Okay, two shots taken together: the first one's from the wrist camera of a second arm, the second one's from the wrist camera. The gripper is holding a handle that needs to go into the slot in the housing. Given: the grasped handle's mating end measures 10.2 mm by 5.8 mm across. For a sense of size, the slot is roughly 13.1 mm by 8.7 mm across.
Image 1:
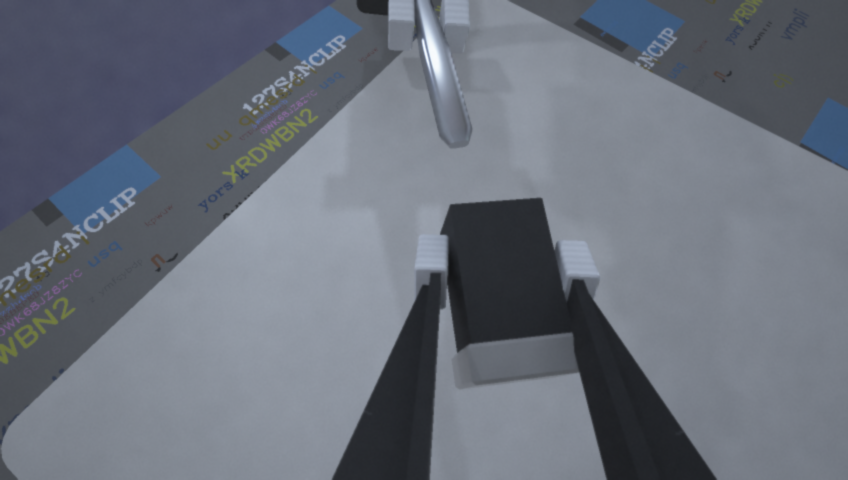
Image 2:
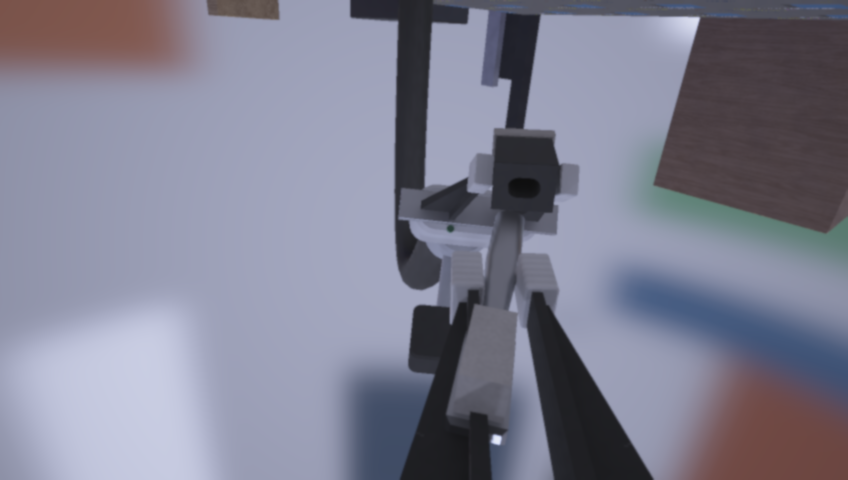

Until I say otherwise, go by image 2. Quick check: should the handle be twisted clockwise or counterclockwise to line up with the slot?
counterclockwise

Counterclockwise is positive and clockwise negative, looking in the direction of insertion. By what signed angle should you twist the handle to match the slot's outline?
+4°

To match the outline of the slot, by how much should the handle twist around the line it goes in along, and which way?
Anticlockwise, 4°.

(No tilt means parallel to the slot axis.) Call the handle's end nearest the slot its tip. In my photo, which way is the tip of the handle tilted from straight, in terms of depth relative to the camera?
Away from the camera

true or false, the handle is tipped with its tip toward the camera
false

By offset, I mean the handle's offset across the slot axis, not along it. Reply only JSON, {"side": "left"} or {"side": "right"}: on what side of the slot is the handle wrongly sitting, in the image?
{"side": "left"}

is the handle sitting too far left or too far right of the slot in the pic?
too far left

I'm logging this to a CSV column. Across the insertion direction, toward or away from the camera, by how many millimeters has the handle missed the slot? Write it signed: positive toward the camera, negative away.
-1

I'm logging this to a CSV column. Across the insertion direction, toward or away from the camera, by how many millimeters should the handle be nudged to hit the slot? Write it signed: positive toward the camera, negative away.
1

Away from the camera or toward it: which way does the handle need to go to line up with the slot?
toward

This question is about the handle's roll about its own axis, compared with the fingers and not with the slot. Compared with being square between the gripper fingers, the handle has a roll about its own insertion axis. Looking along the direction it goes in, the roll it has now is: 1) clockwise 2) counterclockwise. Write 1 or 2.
1

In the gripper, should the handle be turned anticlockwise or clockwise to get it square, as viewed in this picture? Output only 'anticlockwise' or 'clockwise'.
anticlockwise

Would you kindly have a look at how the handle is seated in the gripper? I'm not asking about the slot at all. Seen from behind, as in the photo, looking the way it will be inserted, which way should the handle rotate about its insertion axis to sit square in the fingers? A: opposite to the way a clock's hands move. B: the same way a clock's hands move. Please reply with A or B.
A

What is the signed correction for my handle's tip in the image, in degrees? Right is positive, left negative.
-4°
